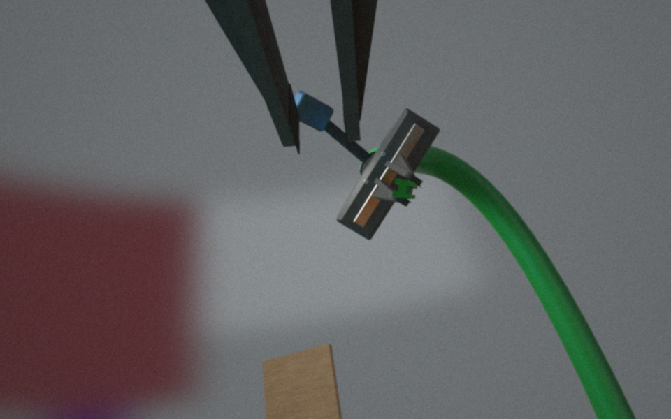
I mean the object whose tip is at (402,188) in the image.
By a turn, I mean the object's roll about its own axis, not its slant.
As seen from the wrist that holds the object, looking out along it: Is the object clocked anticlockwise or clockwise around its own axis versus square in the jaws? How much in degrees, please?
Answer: Clockwise, 20 degrees
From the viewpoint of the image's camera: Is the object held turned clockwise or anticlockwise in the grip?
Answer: Anticlockwise
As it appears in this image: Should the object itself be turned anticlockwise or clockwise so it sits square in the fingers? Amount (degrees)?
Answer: Clockwise, 20 degrees
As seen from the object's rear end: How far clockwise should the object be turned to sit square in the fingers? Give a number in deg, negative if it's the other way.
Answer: -20
